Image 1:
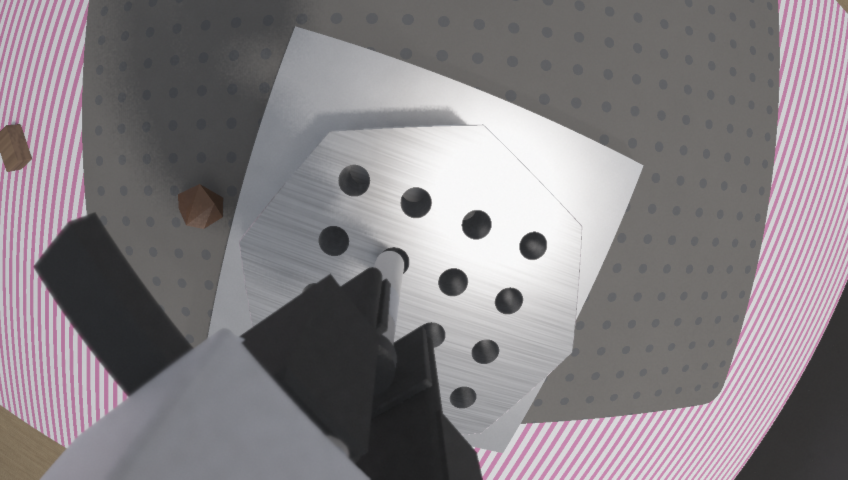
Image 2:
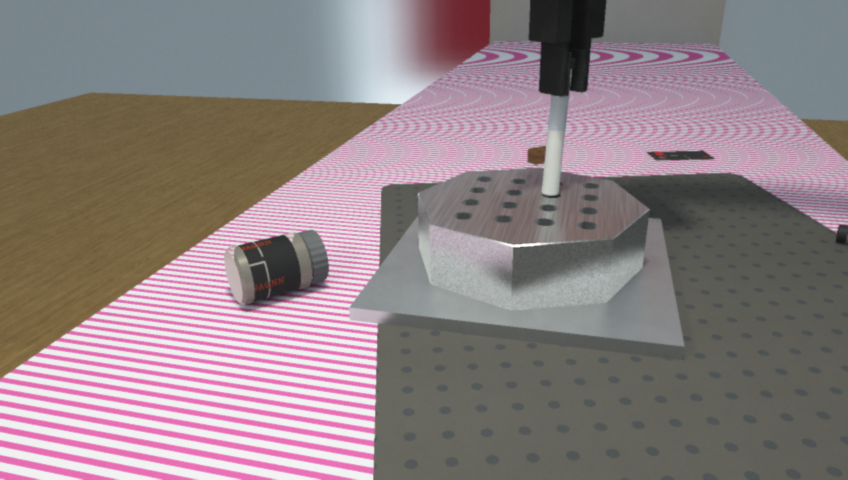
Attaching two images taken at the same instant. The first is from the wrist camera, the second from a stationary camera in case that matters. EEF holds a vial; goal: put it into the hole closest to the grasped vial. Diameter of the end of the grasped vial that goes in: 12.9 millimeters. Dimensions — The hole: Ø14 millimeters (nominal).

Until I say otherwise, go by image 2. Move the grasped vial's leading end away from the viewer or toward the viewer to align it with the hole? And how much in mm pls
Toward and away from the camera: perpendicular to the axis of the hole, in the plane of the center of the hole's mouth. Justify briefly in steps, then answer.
Image 2: tip at (549, 193), hole at (551, 195)
Image 1: tip at (389, 264), hole at (394, 262)
Let g be the gap along the axis, d the offset away from image 2's camera, and s the offset to the right in image 2
s ≈ -1.4 mm
In image 2 it looks 1.0 mm out along the axis: 0.94 g + 0.33 d = 1.0
In image 1 it looks -1.9 mm across the axis (right is positive): -0.98 d + 0.21 s = -1.9
Solving: g = 0.5 mm, d = 1.6 mm
Final answer: Toward, 1.6 mm

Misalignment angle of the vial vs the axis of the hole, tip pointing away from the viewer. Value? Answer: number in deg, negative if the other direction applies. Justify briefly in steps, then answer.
If it were straight, the vial would be seen about 71° from end-on
It's seen about 74° from end-on
Its rear end leans 74 - 71 = 3° away from the viewer, so its tip points toward the viewer
Final answer: -3

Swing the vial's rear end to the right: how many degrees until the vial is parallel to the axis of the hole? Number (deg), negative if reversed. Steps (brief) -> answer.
Tip at (549, 193)
50 mm back along its center line: (556, 129)
If it were straight, that would be at (553, 129)
The difference has a component of 2.8 px to the right
At about 1.38 px/mm, that's 2.8 / 1.38 = 2.0 mm
Its rear end leans asin(2.0 / 50) = 2° that way, so its tip points to the left
Final answer: -2

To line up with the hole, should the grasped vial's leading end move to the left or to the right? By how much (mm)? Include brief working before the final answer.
Tip at (549, 193), hole at (551, 195)
Gap along the axis ≈ 0.5 mm
Pushed straight in, it lands at (549, 194)
Its miss has a component of 1.8 px to the left
Scale that way ≈ 1.32 px/mm
Offset = 1.8 / 1.32 = 1.4 mm
Final answer: Right, 1.4 mm
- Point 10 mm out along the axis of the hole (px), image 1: (393, 269)
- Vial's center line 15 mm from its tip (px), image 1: (387, 273)
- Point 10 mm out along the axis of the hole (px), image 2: (552, 182)
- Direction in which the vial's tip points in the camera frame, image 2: [-0.03, 0.93, 0.36]
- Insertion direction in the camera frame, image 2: [0.02, 0.92, 0.40]
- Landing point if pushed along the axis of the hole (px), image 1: (389, 264)

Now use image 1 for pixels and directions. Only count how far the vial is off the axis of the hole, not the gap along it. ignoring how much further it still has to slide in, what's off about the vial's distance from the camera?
it's too far
